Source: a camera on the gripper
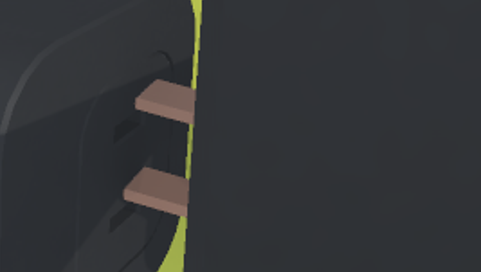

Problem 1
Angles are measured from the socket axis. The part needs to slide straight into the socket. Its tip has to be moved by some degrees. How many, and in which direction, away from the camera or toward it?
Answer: 8 degrees, away from the camera.
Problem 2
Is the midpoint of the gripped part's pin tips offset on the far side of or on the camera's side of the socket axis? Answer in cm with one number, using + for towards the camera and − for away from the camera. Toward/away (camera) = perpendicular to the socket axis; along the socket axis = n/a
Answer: 0.21
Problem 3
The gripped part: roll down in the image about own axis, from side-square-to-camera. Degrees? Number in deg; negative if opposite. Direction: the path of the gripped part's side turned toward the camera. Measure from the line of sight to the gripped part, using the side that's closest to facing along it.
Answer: 30
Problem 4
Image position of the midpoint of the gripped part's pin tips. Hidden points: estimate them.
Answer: (137, 138)
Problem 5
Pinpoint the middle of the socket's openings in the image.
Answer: (127, 171)
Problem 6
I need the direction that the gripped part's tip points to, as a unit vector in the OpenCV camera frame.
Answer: [-0.96, -0.23, 0.16]
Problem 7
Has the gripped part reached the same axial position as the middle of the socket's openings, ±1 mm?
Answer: Yes
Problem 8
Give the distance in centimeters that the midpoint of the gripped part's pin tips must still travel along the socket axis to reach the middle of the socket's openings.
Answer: 0.10 cm
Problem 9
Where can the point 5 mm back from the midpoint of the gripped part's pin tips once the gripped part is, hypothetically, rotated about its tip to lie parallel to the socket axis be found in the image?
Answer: (173, 147)
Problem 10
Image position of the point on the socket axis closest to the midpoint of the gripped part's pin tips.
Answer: (134, 173)
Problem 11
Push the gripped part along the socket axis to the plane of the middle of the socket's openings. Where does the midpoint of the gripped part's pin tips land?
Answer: (131, 136)
